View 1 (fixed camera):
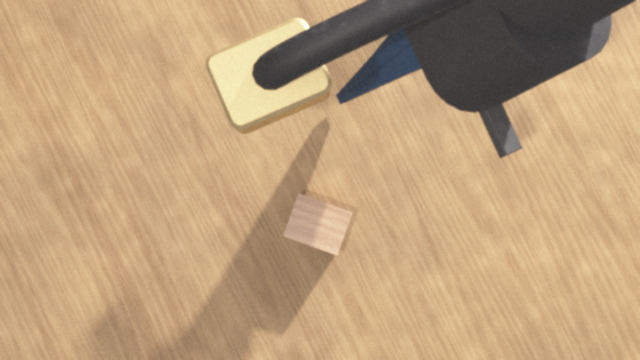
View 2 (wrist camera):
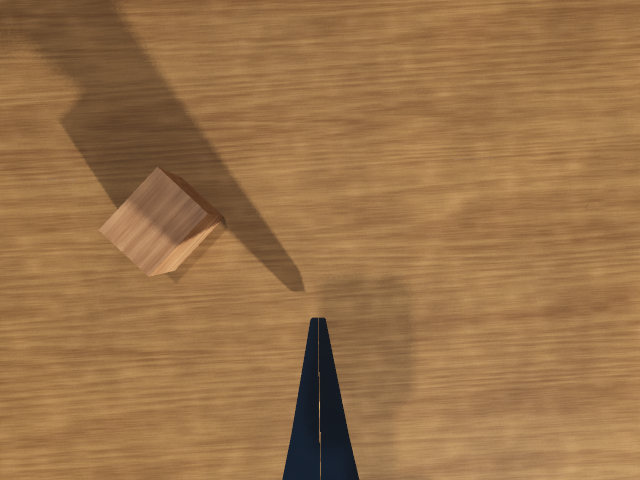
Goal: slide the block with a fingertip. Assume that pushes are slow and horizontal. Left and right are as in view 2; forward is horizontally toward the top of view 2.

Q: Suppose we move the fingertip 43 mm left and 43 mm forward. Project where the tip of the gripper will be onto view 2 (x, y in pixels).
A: [208, 212]

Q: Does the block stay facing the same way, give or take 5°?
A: No
